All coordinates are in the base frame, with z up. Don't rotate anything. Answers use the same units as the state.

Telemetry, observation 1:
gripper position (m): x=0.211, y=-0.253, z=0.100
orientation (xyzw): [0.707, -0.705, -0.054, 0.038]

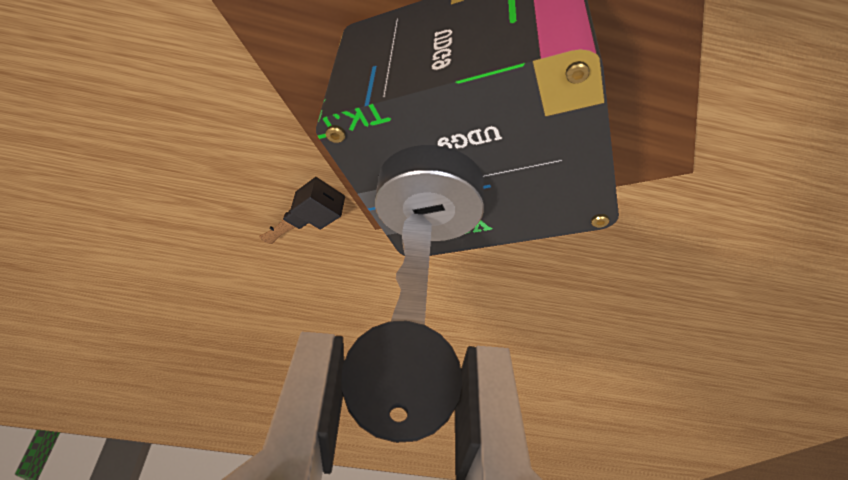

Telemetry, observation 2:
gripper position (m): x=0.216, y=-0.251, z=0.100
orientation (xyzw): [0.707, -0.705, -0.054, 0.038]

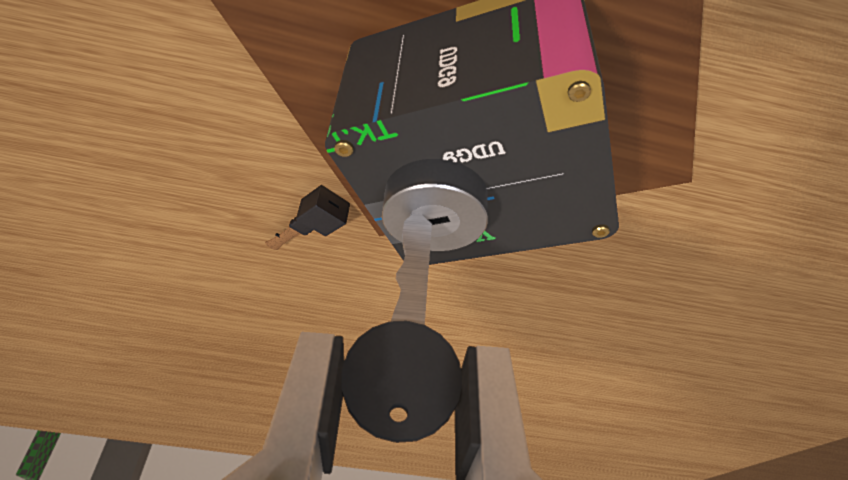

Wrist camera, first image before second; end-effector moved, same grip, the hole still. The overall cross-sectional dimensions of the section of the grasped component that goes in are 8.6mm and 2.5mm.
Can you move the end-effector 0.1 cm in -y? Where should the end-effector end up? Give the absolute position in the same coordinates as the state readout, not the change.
x=0.216, y=-0.252, z=0.100
